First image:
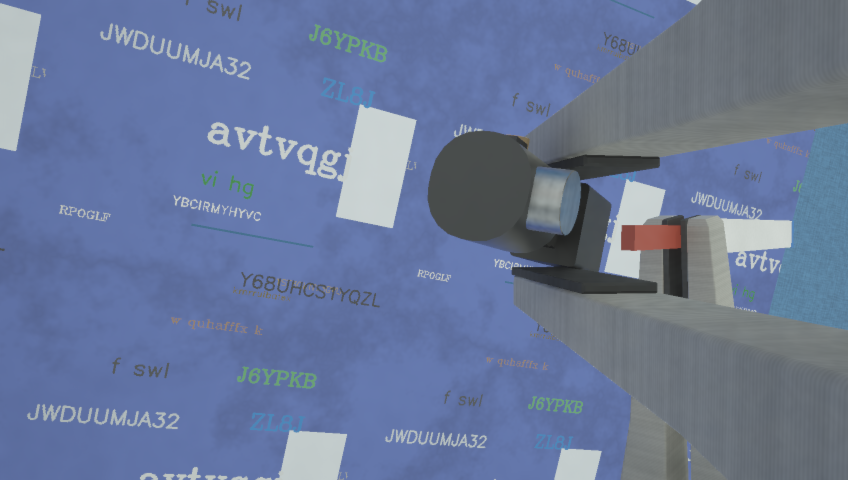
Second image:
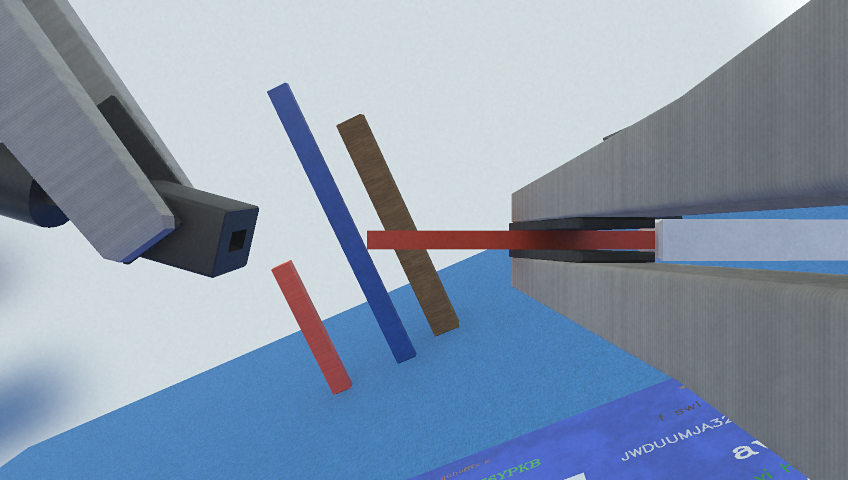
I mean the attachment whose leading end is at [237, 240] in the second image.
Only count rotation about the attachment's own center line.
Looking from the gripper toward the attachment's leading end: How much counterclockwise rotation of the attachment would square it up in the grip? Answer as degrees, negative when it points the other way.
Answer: 8

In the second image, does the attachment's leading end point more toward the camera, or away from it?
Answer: Toward

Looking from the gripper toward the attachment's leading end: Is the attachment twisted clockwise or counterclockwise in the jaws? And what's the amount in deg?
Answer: Clockwise, 8°

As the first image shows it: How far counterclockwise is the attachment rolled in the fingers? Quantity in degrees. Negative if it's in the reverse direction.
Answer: -8
